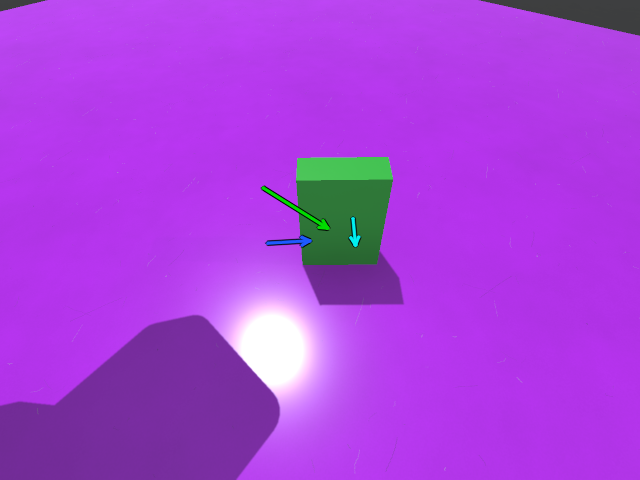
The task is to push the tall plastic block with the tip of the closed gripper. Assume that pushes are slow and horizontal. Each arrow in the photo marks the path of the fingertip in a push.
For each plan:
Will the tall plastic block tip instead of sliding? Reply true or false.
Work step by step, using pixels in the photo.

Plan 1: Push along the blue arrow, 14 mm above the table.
Center of mass: (341, 216)
Path: (267, 243) to (309, 240)
The push is 14 mm up, and the edge of the base is 22 mm past the center of mass.
Tipping takes table friction over about 1.6, and most tables have less.
Answer: false
